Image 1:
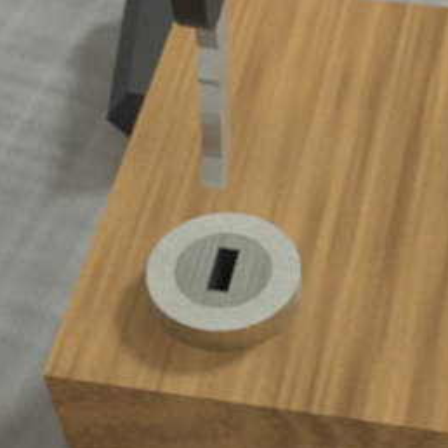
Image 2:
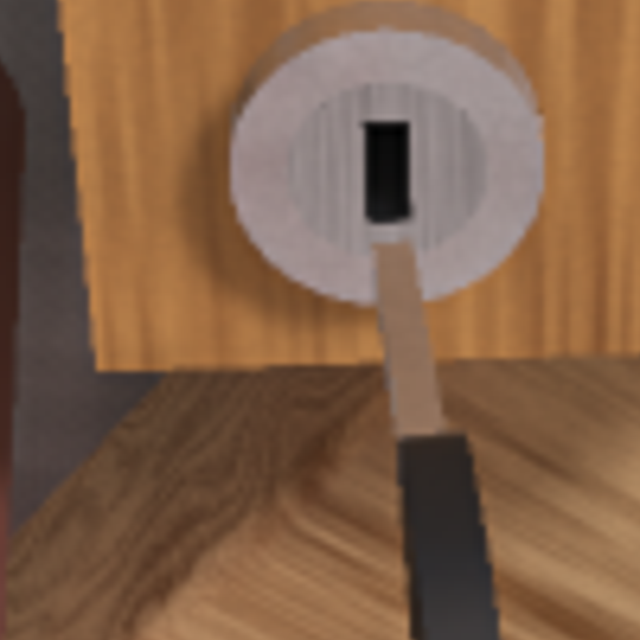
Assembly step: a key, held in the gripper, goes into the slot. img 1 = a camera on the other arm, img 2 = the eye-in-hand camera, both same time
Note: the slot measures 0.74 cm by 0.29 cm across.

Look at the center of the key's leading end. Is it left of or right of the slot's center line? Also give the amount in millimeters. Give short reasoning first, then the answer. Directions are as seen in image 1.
Tip at (216,182), slot at (223,269)
Gap along the axis ≈ 13.9 mm
Pushed straight in, it lands at (225,260)
Its miss has a component of 3.6 px right
Scale that way ≈ 7.69 px/mm
Offset = 3.6 / 7.69 = 0.5 mm
Final answer: Right, 0.5 mm

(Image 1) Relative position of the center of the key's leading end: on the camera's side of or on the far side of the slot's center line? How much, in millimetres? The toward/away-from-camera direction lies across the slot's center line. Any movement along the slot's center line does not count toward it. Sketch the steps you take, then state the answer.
Image 1: tip at (216,182), slot at (223,269)
Image 2: tip at (391,265), slot at (387,171)
Let g be the gap along the axis, d the offset away from image 1's camera, and s the offset to the right in image 1
s ≈ 0.5 mm
In image 1 it looks 10.4 mm out along the axis: 0.67 g + 0.74 d = 10.4
In image 2 it looks 5.5 mm out along the axis: 0.49 g - 0.83 d - 0.26 s = 5.5
Solving: g = 13.9 mm, d = 1.4 mm
Final answer: Far side, 1.4 mm

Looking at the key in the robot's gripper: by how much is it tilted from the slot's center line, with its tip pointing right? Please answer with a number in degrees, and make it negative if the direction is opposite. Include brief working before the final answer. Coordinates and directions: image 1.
Tip at (216,182)
20 mm back along its center line: (211,44)
If it were straight, that would be at (200,42)
The difference has a component of 10.6 px right
At about 9.43 px/mm, that's 10.6 / 9.43 = 1.1 mm
Its back end leans asin(1.1 / 20) = 3° that way, so its tip points left
Final answer: -3

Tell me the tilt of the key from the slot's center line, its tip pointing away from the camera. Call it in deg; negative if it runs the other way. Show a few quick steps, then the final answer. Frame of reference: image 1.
If it were straight, the key would be seen about 46° from end-on
It's seen about 45° from end-on
Its back end leans 46 - 45 = 1° towards the camera, so its tip points away from the camera
Final answer: 1

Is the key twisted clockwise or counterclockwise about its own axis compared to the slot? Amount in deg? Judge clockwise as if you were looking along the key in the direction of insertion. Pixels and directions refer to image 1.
Counterclockwise, 2°
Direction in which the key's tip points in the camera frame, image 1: [-0.03, 0.51, 0.86]
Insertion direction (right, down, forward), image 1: [0.03, 0.52, 0.85]
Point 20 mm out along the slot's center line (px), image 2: (394,344)
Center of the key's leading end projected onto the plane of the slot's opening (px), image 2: (387,150)

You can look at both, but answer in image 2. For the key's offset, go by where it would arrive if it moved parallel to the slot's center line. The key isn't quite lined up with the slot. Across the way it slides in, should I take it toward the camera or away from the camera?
away

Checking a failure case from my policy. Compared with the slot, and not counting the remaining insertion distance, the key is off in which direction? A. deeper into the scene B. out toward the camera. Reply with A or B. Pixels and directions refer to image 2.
B
